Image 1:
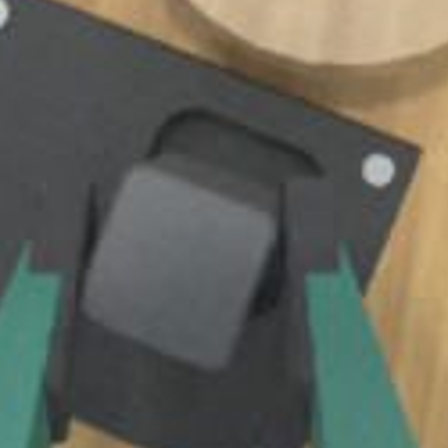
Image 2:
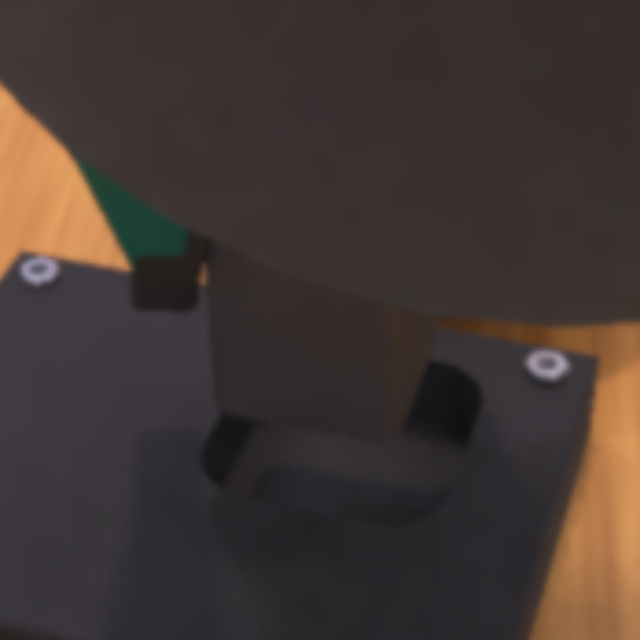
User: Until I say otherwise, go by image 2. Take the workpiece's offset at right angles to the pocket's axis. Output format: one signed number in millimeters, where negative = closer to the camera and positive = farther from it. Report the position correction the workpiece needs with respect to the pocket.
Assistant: 2.2
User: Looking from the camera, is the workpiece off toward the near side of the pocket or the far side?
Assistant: Near side
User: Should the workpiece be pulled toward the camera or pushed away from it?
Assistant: pushed
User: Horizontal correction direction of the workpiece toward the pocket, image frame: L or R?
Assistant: R
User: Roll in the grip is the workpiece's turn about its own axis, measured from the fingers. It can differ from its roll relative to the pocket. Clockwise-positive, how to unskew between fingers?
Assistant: -20.7°
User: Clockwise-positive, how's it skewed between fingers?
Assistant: +20.7°
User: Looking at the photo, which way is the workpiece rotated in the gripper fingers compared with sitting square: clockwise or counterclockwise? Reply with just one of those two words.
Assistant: clockwise
